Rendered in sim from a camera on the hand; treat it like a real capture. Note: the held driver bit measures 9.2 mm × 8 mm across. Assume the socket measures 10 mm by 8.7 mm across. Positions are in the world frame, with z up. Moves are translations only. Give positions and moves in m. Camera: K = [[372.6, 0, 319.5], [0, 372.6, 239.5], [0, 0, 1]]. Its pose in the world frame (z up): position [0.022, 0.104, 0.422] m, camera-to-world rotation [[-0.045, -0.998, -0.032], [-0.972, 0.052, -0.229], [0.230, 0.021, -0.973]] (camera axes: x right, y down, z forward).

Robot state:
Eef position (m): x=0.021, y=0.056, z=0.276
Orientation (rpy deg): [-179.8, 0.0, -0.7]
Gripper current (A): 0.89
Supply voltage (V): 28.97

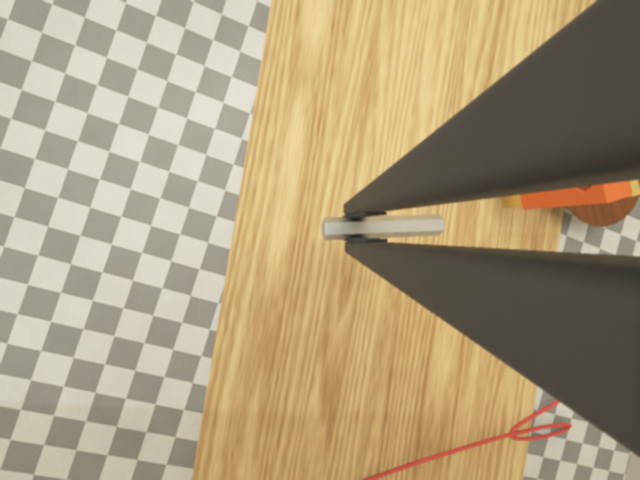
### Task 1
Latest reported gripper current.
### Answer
0.89 A

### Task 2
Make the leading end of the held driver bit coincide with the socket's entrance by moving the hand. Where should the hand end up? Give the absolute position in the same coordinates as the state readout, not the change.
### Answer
x=0.038, y=-0.016, z=0.279

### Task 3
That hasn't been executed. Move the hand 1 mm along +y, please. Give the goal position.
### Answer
x=0.021, y=0.057, z=0.276
